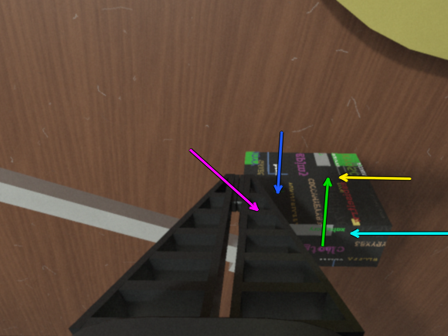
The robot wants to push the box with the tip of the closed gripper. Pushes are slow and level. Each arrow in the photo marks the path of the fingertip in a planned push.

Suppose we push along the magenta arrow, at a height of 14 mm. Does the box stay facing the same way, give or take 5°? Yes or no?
No
